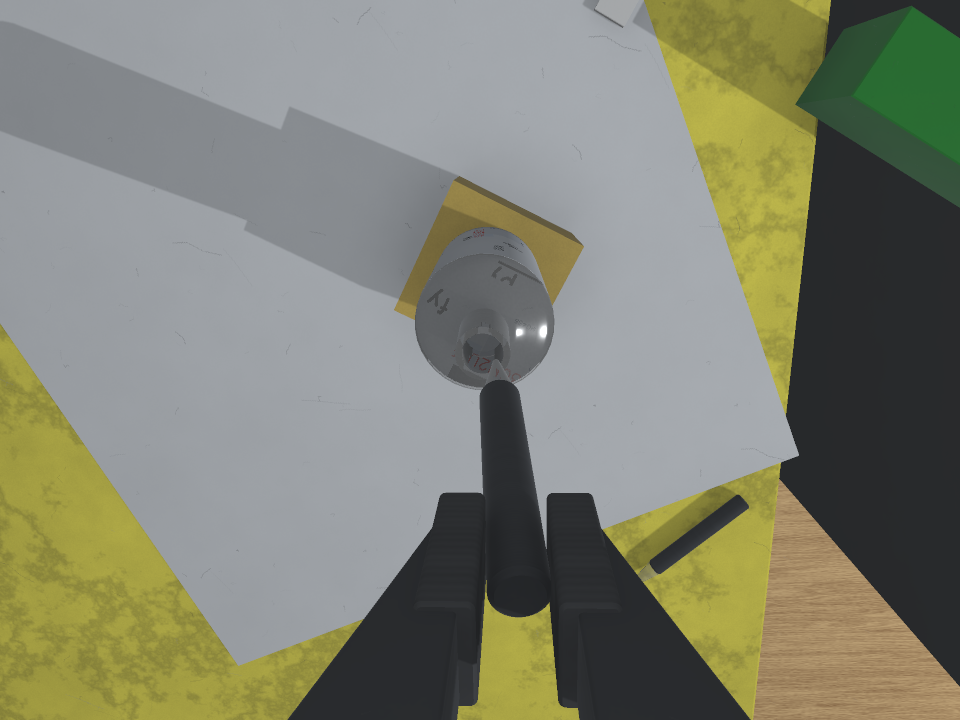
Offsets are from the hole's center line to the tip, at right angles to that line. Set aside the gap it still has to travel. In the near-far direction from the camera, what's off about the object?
It's too near the camera.
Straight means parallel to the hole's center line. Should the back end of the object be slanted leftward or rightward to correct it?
It should be slanted leftward.
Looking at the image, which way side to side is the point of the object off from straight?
Left
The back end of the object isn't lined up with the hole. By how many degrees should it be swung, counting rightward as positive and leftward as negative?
-2°
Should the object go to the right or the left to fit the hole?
It should go to the left.
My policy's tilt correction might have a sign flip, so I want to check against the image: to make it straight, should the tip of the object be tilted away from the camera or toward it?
The tip should be tilted away from the camera.
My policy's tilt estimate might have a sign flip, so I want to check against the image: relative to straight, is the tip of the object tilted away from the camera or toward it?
The tip is tilted toward the camera.
